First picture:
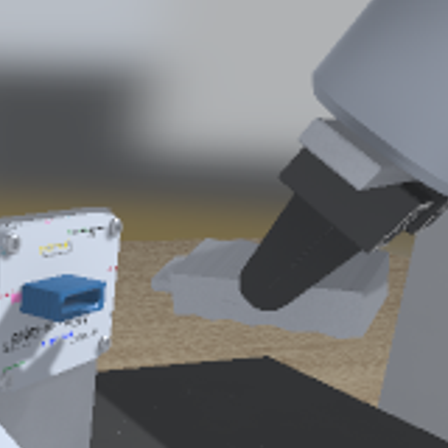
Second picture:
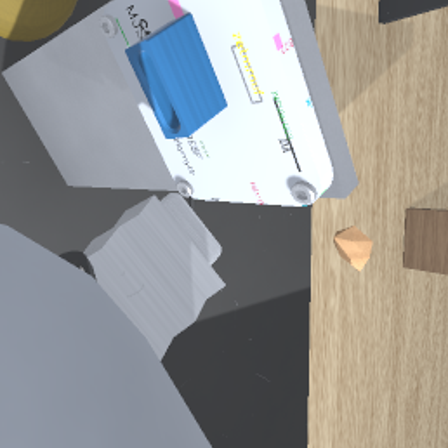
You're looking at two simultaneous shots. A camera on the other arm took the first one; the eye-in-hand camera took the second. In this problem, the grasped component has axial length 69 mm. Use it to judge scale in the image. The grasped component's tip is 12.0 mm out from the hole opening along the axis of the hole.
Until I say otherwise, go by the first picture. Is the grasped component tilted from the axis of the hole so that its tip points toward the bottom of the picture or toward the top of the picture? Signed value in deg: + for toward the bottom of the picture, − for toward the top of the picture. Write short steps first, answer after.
Tip at (164, 272)
50 mm back along its center line: (308, 287)
If it were straight, that would be at (306, 299)
The difference has a component of 12.5 px toward the top of the picture
At about 3.19 px/mm, that's 12.5 / 3.19 = 3.9 mm
Its back end leans asin(3.9 / 50) = 4° that way, so its tip points toward the bottom of the picture
Answer: 4
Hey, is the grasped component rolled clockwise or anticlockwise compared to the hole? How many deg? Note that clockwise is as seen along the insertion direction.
19 deg anticlockwise
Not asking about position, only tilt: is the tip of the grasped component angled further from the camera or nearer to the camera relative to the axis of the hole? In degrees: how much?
1 deg further
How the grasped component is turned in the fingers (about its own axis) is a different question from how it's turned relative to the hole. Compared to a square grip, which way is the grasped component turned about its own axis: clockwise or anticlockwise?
Anticlockwise
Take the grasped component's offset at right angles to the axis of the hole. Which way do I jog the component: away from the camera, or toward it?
toward
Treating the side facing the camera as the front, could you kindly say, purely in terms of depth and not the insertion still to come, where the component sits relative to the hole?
Behind it
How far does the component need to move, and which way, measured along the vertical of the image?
16.0 mm toward the bottom
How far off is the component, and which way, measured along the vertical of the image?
16.0 mm toward the top
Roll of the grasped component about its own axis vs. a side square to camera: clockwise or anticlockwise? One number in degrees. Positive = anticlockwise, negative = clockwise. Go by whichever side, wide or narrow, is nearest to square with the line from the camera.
30
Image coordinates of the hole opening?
(83, 301)
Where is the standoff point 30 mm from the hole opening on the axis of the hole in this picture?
(161, 320)
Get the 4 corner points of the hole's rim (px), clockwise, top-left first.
(64, 299), (101, 288), (100, 304), (63, 315)
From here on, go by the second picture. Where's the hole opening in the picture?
(157, 93)
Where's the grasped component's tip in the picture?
(196, 222)
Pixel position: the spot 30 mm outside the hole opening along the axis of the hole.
(73, 152)
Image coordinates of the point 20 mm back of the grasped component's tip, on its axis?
(149, 269)
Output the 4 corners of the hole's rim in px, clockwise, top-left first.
(132, 56), (145, 51), (180, 129), (167, 131)
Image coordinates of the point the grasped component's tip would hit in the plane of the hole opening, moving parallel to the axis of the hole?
(223, 197)
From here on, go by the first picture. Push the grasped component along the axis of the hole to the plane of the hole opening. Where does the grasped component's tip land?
(135, 267)
